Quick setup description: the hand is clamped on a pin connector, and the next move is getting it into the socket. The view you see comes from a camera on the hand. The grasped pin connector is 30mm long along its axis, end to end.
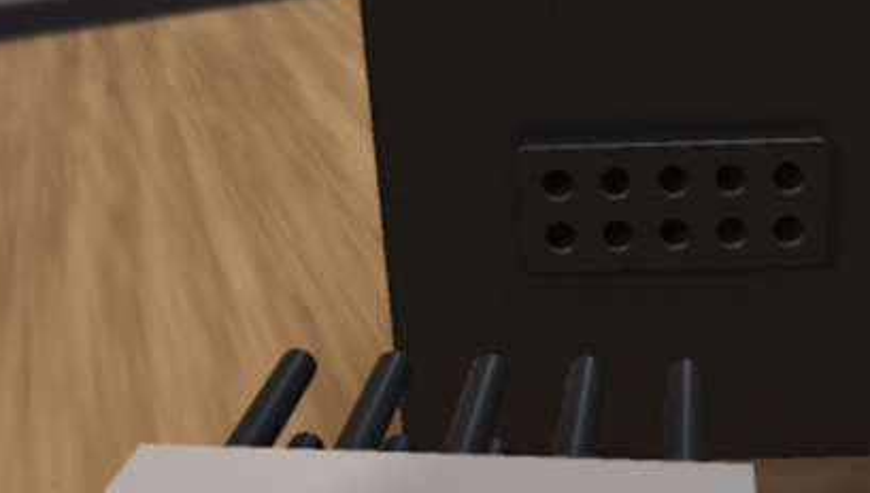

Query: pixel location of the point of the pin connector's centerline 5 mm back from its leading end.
(480, 454)
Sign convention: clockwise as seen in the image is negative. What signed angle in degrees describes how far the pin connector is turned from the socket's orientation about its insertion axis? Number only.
-2
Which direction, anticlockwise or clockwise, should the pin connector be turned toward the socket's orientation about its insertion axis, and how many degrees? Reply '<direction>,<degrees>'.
anticlockwise,2
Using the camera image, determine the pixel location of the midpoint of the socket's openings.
(673, 208)
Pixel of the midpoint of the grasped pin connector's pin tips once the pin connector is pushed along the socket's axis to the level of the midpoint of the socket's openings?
(554, 145)
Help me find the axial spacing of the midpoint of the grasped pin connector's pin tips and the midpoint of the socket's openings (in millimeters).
56.6 mm
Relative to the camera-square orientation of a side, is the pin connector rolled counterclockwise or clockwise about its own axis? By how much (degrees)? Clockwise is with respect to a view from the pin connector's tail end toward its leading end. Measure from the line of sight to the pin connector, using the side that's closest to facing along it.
Counterclockwise, 16°
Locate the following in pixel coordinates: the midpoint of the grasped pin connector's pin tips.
(492, 412)
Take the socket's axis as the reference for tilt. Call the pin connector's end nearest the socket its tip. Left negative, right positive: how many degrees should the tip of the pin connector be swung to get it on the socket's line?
-3°
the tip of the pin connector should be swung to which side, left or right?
left
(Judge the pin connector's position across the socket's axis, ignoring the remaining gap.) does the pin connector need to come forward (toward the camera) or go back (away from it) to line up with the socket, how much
back, 8.0 mm
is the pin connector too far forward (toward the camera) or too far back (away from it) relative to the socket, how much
too far forward, 8.0 mm
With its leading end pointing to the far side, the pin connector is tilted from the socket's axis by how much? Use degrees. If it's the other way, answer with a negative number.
-1
